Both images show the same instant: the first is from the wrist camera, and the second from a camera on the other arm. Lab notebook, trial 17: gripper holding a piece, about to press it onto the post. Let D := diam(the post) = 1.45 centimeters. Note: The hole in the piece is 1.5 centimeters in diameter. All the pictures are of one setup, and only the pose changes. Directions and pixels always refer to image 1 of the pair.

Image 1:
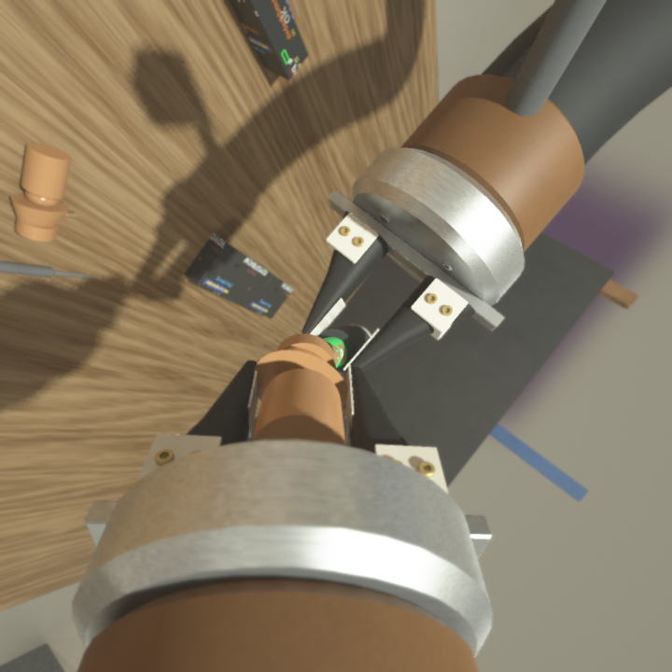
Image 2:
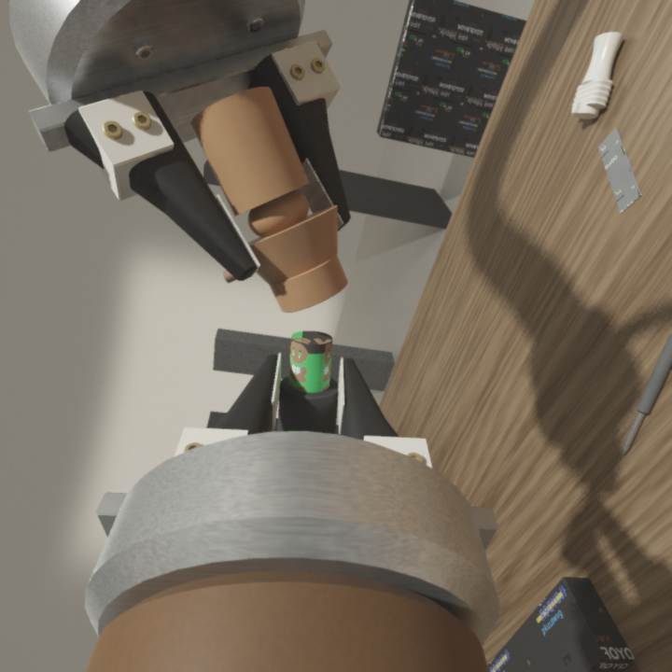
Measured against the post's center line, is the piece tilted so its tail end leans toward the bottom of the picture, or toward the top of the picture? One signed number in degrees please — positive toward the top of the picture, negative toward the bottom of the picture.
-22.0
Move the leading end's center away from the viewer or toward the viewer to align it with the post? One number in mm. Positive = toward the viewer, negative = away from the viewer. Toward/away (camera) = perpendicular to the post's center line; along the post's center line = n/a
0.1
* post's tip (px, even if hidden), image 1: (318, 357)
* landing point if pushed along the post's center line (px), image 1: (318, 357)
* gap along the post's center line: 14.7 mm

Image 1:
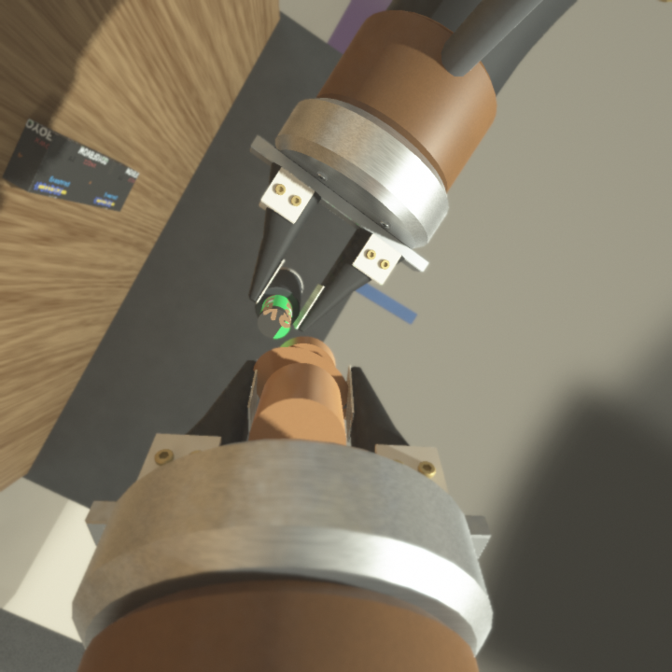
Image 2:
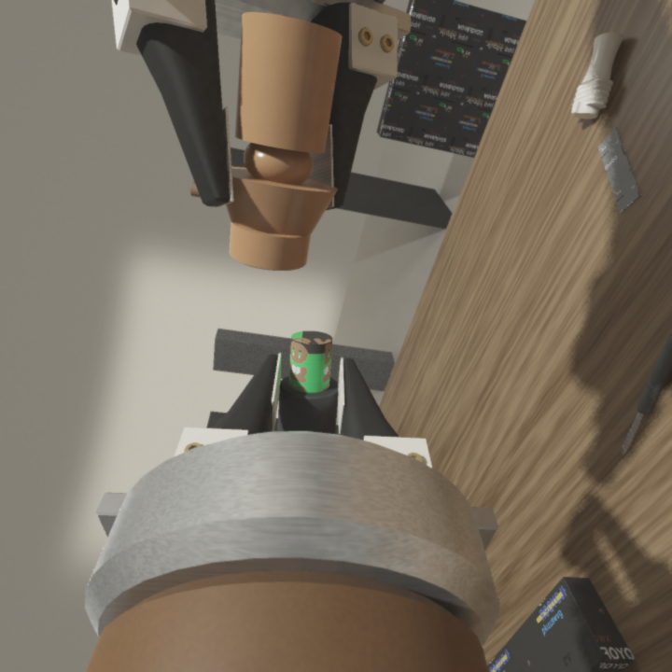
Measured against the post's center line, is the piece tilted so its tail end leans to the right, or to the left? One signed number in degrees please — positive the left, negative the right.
1.4
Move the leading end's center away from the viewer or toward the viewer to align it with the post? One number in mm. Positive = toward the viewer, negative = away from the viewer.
4.0
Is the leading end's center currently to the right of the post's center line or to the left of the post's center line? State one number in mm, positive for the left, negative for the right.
-15.1
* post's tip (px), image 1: (273, 323)
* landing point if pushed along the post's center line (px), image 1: (306, 336)
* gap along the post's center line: 27.2 mm

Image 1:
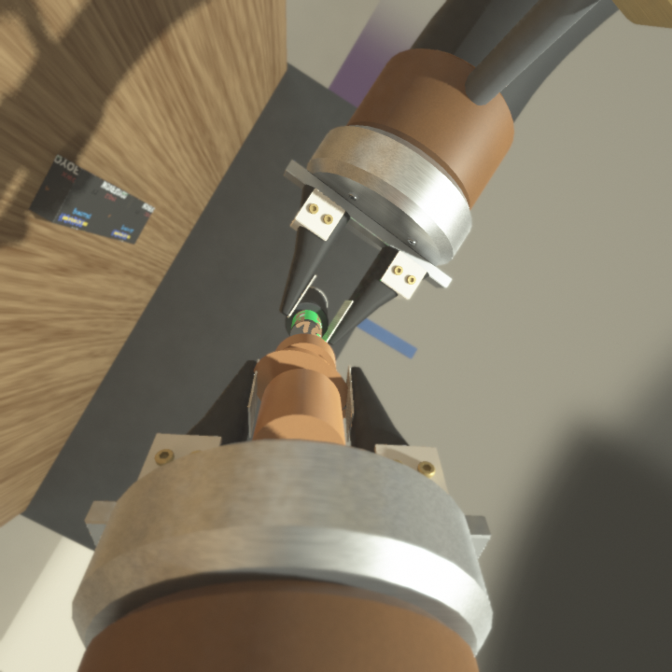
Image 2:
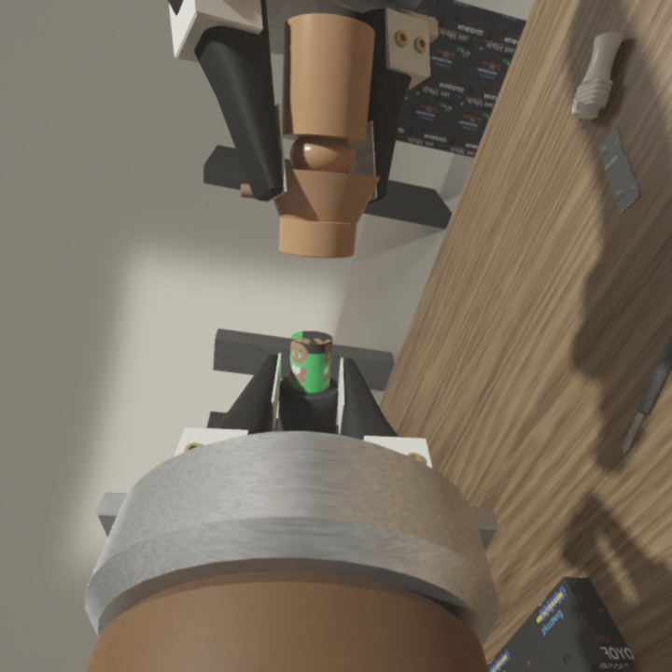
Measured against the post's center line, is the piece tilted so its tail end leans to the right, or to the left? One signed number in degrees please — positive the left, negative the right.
0.0
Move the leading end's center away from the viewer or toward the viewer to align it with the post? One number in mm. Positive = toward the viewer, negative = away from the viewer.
0.0
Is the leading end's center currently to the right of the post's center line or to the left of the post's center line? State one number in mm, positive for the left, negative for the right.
0.0
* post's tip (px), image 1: (305, 336)
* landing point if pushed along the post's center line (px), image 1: (305, 336)
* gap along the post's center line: 29.5 mm

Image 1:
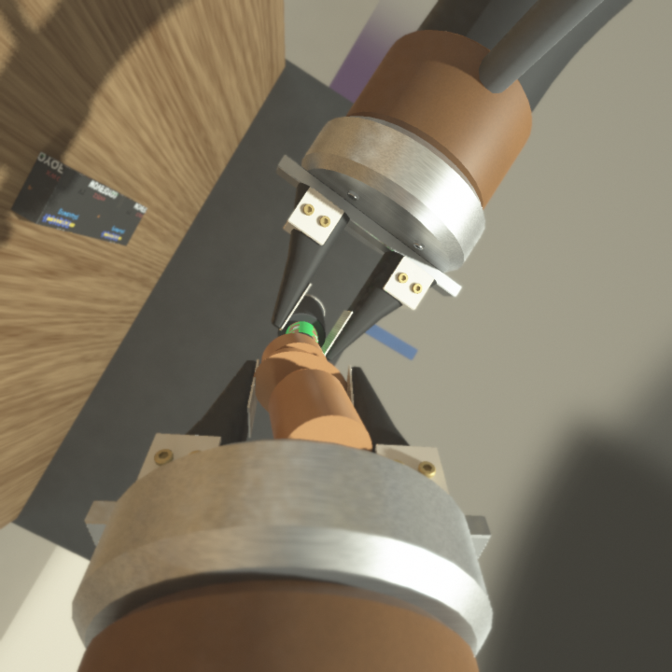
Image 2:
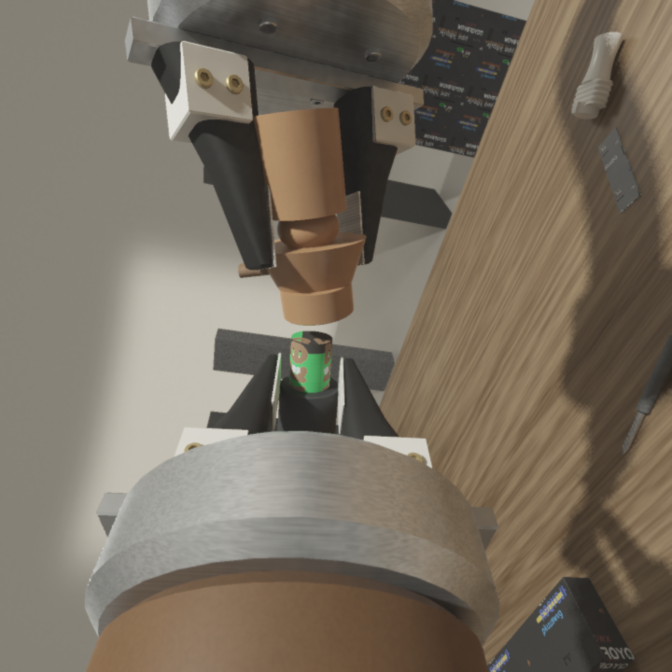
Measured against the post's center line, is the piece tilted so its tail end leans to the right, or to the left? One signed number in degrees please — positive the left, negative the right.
-11.4
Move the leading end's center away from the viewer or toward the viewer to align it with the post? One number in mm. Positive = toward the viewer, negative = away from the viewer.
1.0
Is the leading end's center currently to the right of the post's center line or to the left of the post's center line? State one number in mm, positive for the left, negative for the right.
2.6
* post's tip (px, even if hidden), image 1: (300, 351)
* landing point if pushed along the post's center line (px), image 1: (293, 353)
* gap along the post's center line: 8.7 mm

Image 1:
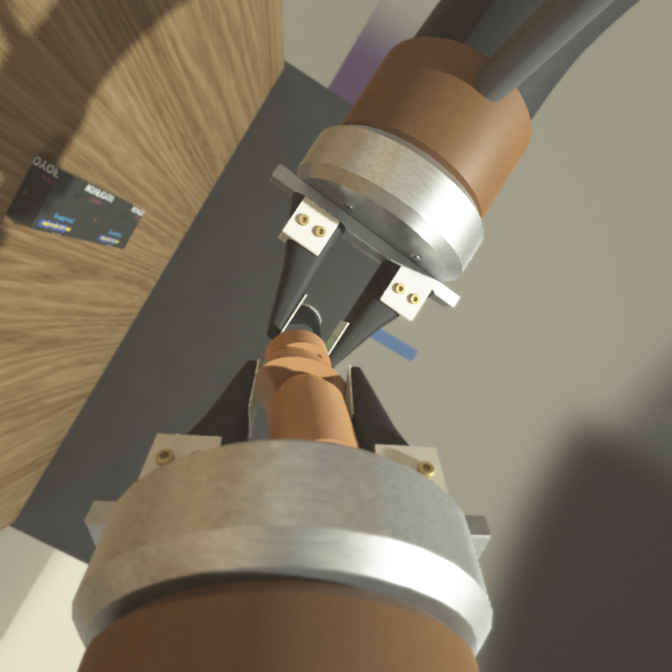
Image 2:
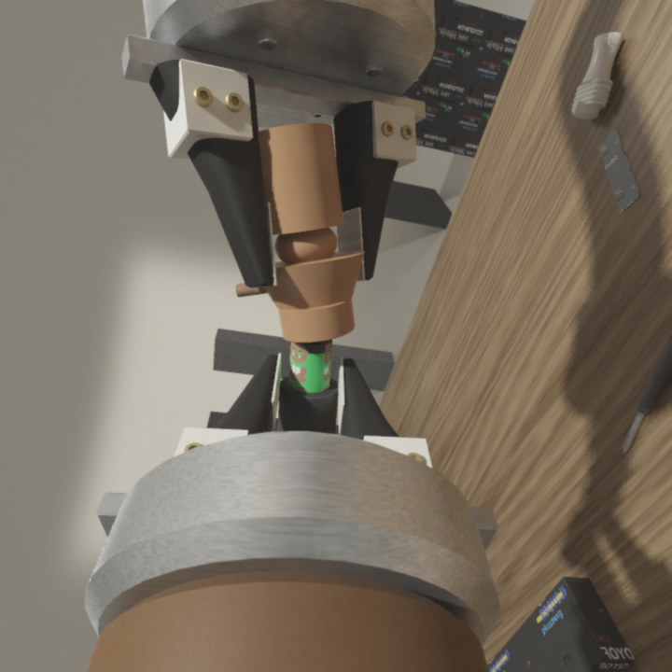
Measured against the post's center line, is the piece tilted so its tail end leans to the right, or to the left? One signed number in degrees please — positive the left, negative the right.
-9.1
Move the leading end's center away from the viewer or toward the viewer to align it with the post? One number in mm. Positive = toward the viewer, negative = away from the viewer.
-4.9
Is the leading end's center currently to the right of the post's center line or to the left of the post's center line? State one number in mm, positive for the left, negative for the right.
-0.1
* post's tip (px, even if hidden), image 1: (295, 364)
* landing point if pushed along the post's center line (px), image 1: (296, 352)
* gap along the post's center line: 3.8 mm
